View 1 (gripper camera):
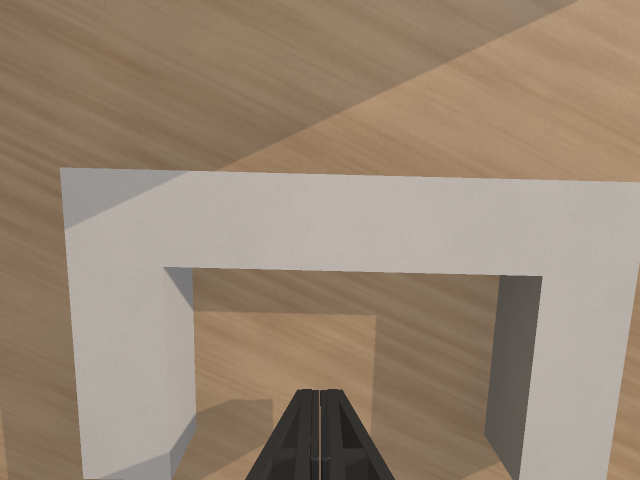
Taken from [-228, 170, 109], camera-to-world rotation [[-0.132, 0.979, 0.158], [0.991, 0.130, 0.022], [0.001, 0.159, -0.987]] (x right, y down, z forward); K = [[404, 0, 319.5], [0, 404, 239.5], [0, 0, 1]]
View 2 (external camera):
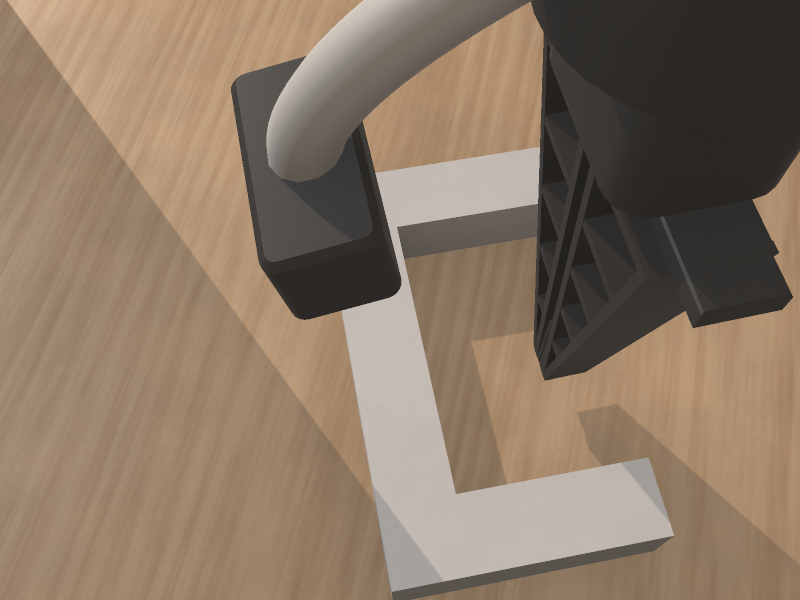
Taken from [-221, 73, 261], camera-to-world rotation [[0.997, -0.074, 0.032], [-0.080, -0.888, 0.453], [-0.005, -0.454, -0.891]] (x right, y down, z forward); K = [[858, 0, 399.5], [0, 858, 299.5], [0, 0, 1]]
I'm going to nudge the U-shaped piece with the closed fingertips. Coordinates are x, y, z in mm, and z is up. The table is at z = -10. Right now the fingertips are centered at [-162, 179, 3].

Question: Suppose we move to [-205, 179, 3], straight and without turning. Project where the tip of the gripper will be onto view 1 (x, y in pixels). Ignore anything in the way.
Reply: [343, 266]

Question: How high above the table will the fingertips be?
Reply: 13 mm

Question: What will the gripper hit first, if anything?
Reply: The U-shaped piece
